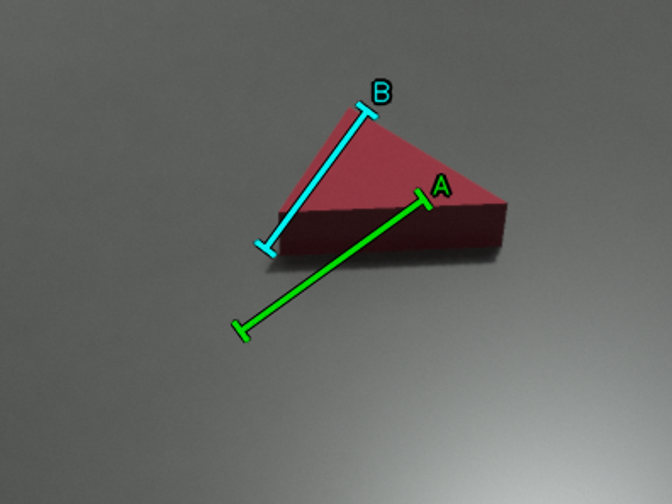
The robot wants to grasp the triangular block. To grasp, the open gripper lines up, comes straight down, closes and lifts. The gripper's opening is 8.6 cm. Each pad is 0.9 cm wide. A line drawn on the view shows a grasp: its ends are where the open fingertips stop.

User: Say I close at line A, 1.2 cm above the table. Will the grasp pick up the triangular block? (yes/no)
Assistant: no
